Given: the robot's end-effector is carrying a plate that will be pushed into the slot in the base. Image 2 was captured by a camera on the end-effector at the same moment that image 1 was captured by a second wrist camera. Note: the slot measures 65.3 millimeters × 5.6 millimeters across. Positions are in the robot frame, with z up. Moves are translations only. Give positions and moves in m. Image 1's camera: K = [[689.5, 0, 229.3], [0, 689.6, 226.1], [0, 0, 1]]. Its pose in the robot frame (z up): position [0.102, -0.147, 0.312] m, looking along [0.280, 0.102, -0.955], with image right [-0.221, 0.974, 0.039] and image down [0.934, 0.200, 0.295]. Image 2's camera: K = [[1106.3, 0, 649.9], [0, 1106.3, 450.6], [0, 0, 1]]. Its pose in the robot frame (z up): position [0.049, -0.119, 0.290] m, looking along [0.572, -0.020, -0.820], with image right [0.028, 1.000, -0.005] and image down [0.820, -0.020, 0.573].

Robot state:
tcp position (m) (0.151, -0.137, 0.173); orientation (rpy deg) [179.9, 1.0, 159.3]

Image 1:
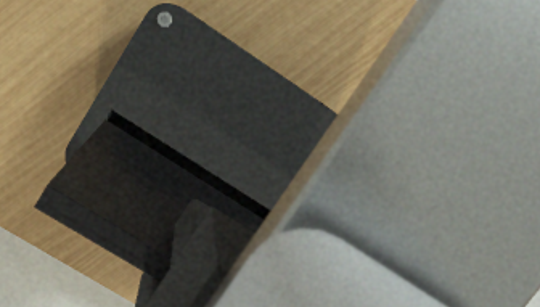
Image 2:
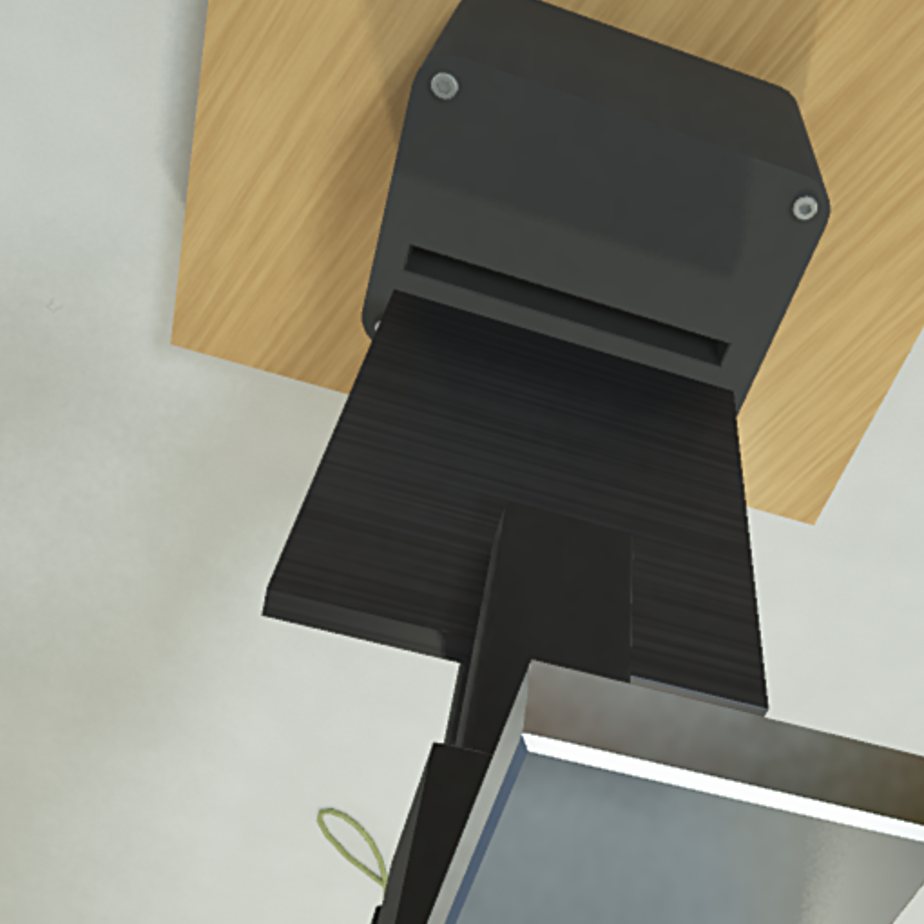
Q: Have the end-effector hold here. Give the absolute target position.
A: (0.151, -0.137, 0.173)
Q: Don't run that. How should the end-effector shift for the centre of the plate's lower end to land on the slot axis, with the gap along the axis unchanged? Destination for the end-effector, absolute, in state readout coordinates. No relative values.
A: (0.151, -0.137, 0.173)
